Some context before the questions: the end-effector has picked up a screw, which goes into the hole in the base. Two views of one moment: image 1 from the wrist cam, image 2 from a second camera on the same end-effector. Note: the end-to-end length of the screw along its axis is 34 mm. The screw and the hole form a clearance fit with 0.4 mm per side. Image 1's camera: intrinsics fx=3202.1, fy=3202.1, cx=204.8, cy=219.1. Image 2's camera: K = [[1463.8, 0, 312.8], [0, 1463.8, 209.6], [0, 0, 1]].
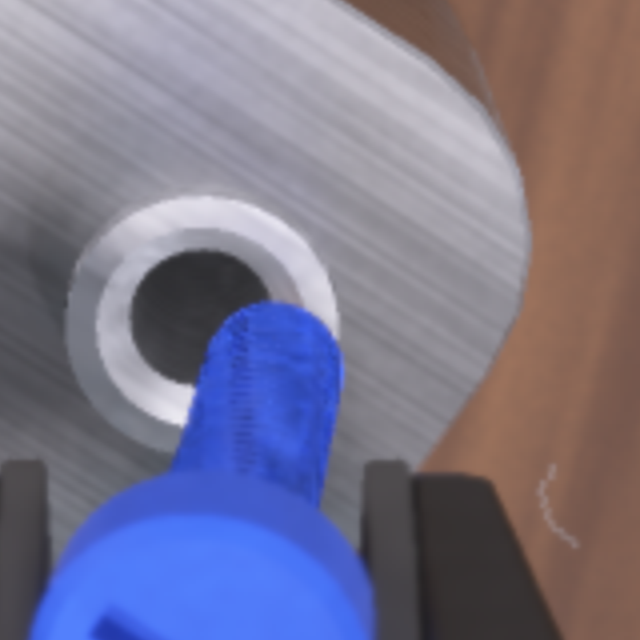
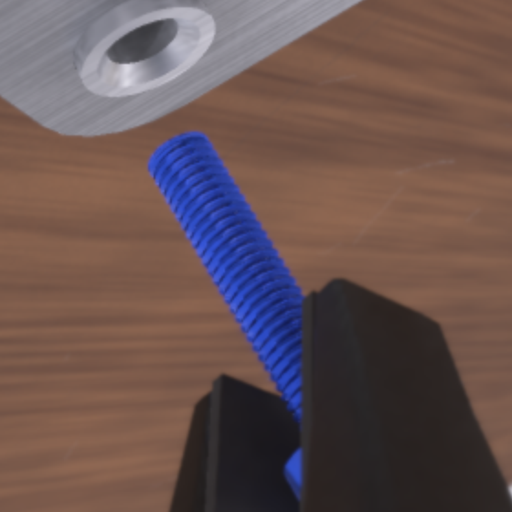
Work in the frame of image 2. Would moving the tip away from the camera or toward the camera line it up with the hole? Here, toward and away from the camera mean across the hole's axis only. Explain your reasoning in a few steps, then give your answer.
Image 2: tip at (177, 152), hole at (149, 53)
Image 1: tip at (275, 364), hole at (201, 328)
Let g be the gap along the axis, d the offset away from image 2's camera, and s the offset to the right in image 2
s ≈ -1.6 mm
In image 2 it looks 8.7 mm out along the axis: 0.87 g + 0.48 d = 8.7
In image 1 it looks 1.6 mm out along the axis: 0.3 g - 0.69 d - 0.66 s = 1.6
Solving: g = 8.4 mm, d = 2.9 mm
=> Toward
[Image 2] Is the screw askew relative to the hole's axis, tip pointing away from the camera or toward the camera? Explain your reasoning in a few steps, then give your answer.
If it were straight, the screw would be seen about 65° from end-on
It's seen about 61° from end-on
Its rear end leans 65 - 61 = 4° toward the camera, so its tip points away from the camera
=> Away
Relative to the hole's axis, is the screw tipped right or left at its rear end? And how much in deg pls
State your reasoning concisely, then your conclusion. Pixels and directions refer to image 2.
Tip at (177, 152)
20 mm back along its center line: (290, 340)
If it were straight, that would be at (275, 353)
The difference has a component of 18.4 px right
At about 12.4 px/mm, that's 18.4 / 12.4 = 1.5 mm
Its rear end leans asin(1.5 / 20) = 4° that way, so its tip points left
=> Right, 4°
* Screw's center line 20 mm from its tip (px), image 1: (234, 529)
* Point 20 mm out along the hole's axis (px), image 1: (200, 481)
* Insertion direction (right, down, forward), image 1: [0.00, -0.27, 0.96]
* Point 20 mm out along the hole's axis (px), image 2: (245, 247)
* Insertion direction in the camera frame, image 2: [-0.43, -0.83, 0.35]
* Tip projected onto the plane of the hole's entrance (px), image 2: (139, 75)
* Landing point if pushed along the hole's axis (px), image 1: (271, 307)
